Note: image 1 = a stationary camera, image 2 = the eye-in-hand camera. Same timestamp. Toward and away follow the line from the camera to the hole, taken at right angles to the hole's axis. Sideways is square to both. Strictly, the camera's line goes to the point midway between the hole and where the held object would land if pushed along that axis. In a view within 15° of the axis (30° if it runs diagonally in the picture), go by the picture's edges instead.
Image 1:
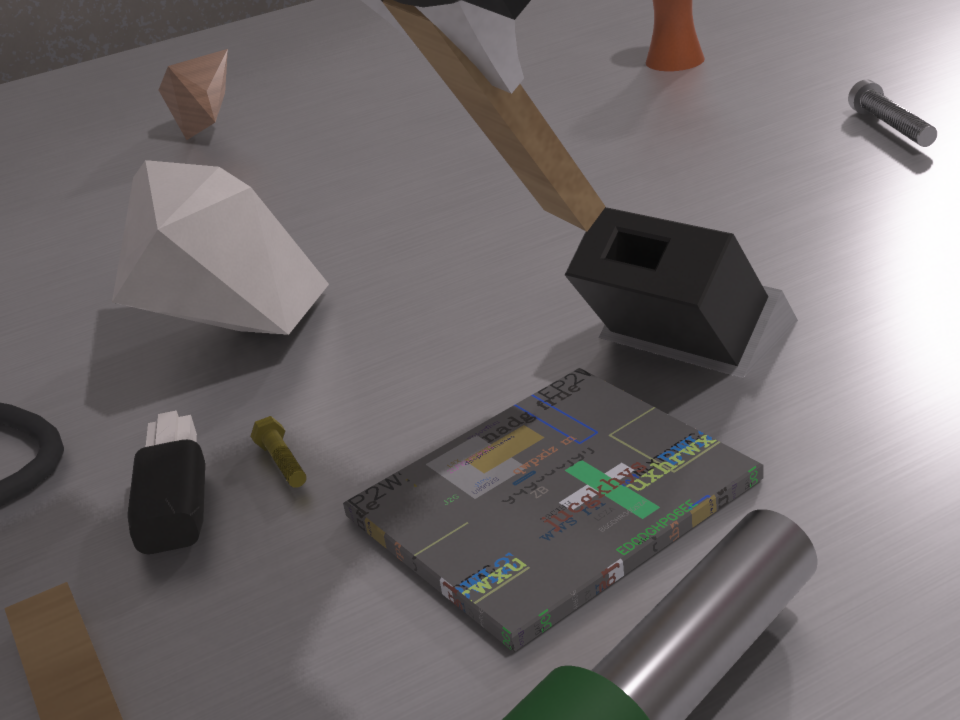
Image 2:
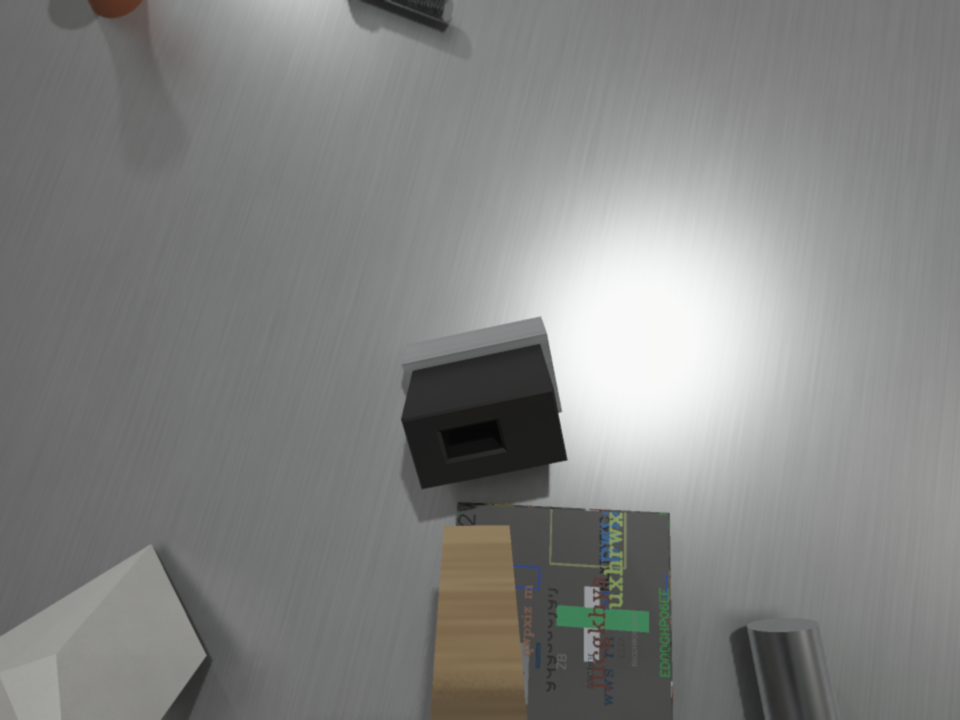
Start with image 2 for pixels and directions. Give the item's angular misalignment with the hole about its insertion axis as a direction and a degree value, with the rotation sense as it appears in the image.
clockwise 13 deg

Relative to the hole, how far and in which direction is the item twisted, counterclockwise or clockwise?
It's twisted 13° clockwise.

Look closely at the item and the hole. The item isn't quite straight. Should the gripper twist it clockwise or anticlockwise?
anticlockwise

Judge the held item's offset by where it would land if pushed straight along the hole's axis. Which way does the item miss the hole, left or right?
right

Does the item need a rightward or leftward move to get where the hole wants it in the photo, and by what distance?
Leftward, 1 mm

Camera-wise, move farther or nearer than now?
Nearer

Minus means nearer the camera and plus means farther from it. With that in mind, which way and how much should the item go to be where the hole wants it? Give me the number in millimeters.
-7 mm
